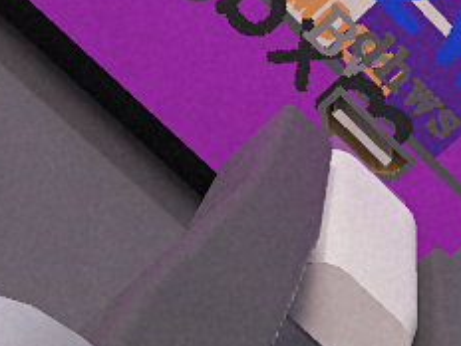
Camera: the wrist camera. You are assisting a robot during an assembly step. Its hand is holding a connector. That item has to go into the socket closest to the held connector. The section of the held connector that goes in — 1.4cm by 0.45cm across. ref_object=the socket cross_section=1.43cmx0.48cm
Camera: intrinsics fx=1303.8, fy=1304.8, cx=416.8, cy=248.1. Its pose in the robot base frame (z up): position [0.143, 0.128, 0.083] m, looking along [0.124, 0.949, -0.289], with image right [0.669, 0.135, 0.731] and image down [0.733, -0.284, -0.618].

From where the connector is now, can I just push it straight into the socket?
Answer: Yes. It's lined up and straight, so guide it straight in.

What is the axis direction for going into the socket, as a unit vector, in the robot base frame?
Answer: [-0.21, 0.98, 0.00]

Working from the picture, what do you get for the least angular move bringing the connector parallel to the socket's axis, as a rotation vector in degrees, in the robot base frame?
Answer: [0, 0, 0]
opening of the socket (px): (362, 139)
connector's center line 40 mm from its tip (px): (347, 317)
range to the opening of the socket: 19.4 cm
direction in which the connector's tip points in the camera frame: [-0.01, -0.43, 0.90]
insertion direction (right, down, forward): [-0.01, -0.43, 0.90]
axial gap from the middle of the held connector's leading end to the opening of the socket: 14.9 mm
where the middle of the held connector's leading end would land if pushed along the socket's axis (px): (362, 139)
